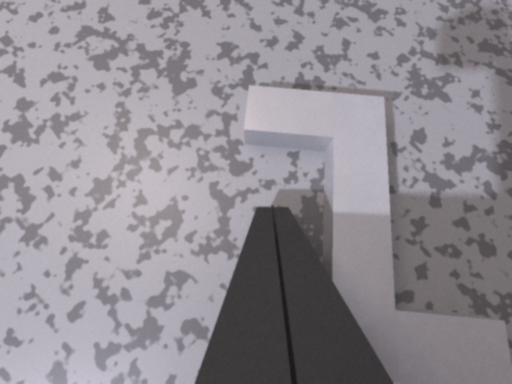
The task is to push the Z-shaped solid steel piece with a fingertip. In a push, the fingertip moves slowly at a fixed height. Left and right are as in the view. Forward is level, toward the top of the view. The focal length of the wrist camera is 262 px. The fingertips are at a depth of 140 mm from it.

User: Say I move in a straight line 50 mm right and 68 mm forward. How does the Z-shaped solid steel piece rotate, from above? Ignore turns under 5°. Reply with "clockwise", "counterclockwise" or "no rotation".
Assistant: clockwise

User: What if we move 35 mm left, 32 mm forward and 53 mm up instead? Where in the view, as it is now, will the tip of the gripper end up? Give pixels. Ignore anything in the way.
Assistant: (186, 107)
